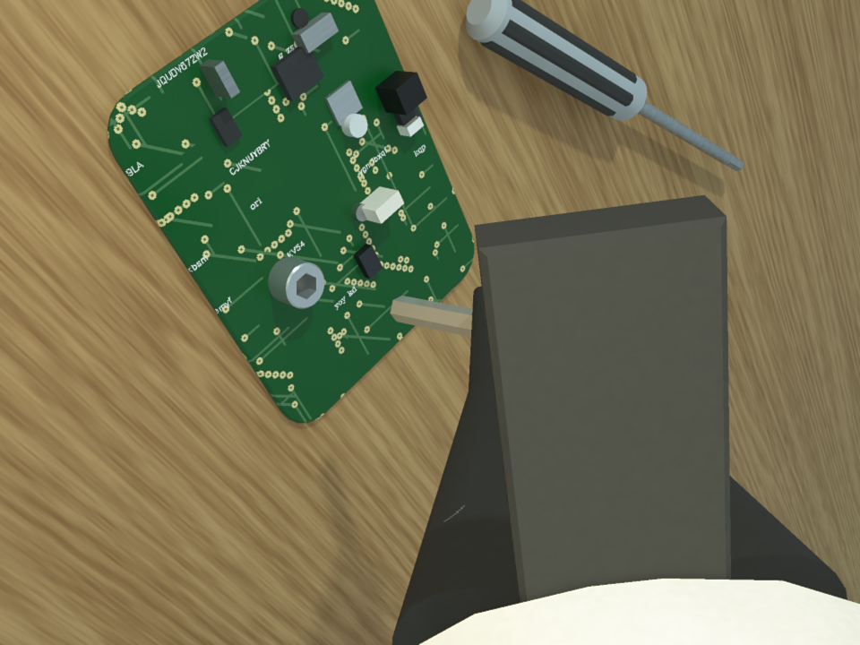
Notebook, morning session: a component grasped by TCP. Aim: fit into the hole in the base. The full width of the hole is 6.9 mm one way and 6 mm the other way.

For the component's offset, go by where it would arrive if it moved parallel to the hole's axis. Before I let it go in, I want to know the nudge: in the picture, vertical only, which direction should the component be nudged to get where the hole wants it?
Down

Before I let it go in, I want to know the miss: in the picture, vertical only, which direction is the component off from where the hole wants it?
Up

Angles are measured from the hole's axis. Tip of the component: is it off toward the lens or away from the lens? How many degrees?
Toward the lens, 5°

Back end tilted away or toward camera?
away

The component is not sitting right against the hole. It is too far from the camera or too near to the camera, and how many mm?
Too far from the camera, by 3.2 mm.

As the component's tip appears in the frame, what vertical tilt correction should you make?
Tip tilted up

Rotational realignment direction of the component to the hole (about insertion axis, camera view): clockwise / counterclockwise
counterclockwise

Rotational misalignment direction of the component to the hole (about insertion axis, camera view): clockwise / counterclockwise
clockwise
